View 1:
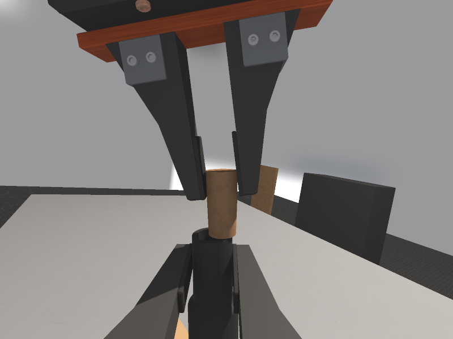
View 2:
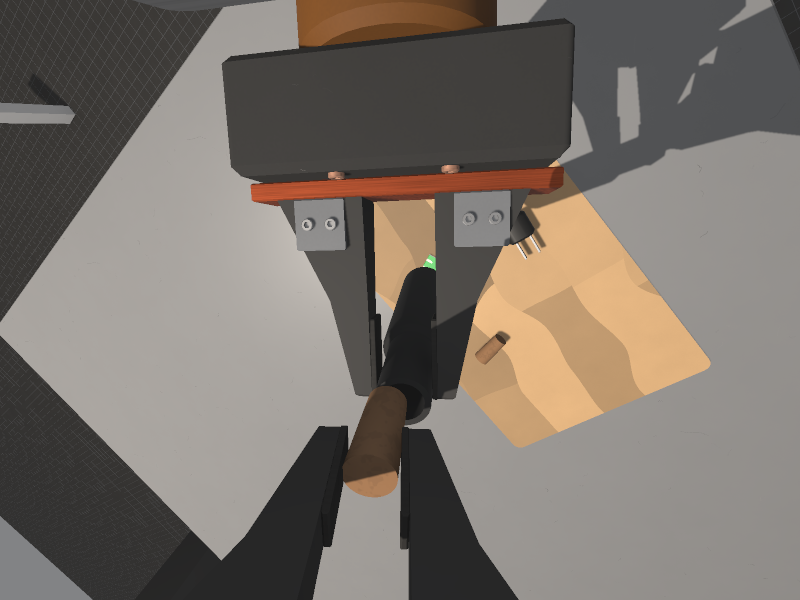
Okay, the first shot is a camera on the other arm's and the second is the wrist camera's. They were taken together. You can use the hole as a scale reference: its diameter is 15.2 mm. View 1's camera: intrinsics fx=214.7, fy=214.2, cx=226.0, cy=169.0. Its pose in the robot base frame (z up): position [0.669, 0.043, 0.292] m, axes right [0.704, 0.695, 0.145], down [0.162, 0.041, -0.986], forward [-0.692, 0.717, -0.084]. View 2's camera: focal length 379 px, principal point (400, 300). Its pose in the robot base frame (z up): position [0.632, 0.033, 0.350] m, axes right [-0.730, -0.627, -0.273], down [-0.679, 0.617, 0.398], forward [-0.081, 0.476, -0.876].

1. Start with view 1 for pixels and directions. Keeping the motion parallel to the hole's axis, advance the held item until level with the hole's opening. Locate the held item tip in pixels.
(222, 234)
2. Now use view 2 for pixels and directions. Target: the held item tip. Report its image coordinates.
(387, 402)
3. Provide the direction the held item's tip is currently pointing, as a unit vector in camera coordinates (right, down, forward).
[0.13, -0.39, 0.91]
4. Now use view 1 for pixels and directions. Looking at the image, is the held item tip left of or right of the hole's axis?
Right
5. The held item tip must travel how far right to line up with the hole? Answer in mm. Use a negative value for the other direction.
-4.9
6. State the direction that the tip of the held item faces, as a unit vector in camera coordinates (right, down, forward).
[0.01, 1.00, 0.10]
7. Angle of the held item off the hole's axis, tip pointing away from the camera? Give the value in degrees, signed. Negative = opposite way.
0
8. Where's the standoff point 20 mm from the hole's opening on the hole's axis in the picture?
(211, 193)
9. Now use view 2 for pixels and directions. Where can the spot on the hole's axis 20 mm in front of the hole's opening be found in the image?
(394, 446)
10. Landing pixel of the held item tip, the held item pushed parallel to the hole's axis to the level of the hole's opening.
(387, 401)
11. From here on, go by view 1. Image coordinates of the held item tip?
(222, 233)
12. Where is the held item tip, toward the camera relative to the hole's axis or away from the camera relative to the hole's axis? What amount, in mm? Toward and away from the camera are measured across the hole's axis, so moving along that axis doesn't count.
0.6 mm toward
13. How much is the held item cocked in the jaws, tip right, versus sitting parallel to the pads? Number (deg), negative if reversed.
-6
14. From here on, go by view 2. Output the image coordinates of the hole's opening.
(402, 402)
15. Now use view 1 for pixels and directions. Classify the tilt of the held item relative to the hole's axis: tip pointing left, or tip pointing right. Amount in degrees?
0°
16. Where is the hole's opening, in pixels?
(212, 234)
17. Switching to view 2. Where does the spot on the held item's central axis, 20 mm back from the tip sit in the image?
(376, 446)
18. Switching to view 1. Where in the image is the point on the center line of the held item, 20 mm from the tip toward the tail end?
(222, 192)
